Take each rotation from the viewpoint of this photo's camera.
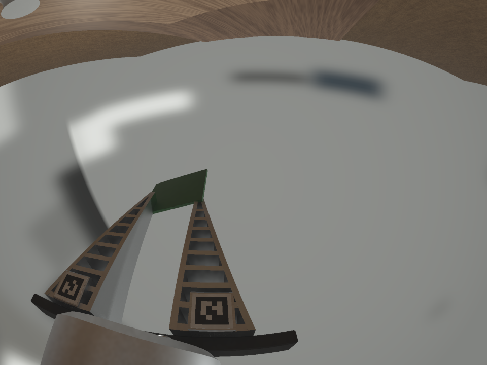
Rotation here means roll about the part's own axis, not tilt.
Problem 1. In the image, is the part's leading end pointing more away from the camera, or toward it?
Away
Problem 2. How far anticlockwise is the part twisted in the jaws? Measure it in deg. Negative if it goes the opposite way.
18
